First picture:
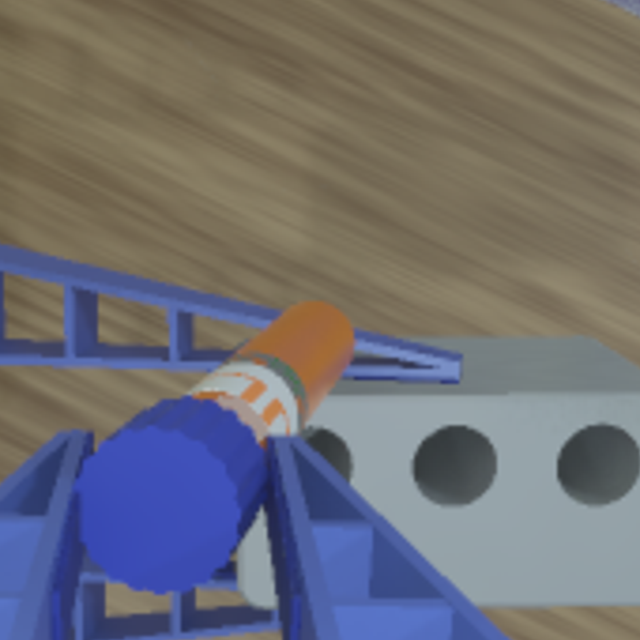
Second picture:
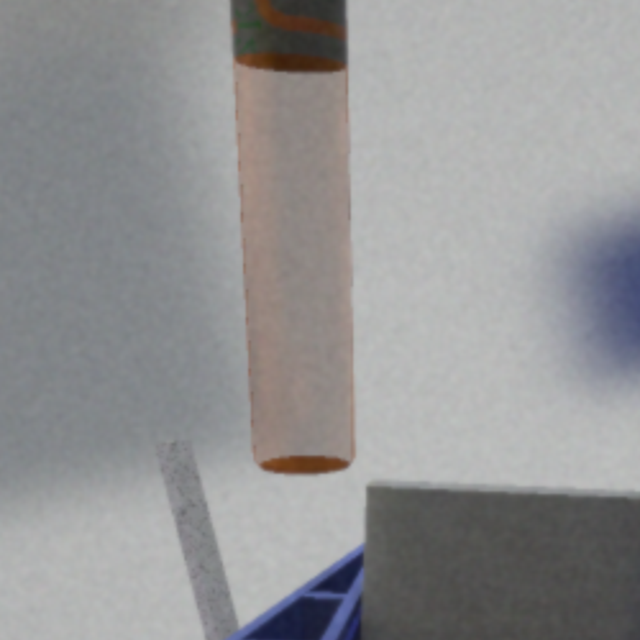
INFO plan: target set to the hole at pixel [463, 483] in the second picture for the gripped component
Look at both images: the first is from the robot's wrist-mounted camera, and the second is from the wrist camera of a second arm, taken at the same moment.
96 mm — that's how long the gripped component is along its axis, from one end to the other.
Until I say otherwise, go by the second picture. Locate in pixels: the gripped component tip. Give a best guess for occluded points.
[304, 464]
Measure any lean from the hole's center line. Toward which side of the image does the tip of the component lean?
Right
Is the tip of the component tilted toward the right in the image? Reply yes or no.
yes
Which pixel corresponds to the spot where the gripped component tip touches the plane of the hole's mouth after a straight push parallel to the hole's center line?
[304, 476]
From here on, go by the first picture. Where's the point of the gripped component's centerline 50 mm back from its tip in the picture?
[251, 409]
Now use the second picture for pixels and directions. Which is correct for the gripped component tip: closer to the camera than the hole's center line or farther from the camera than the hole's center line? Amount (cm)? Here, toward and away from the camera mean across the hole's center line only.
farther, 0.28 cm
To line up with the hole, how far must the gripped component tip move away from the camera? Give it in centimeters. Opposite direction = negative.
-0.28
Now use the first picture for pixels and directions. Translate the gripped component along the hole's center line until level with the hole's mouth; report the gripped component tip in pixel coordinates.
[313, 339]
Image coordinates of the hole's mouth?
[310, 467]
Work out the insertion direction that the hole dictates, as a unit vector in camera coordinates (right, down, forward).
[0.00, -0.28, 0.96]
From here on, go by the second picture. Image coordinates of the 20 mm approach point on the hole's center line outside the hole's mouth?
[469, 327]
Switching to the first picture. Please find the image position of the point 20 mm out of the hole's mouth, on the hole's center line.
[321, 504]
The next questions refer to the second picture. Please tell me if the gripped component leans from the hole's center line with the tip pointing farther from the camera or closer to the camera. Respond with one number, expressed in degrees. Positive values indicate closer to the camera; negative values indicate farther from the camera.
-13
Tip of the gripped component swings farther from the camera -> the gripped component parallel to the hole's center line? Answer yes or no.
no
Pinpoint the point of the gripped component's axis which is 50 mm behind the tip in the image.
[290, 38]
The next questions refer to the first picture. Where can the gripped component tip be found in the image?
[314, 341]
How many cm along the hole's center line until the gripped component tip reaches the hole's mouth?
0.15 cm
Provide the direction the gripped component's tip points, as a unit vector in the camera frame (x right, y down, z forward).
[0.23, -0.26, 0.94]
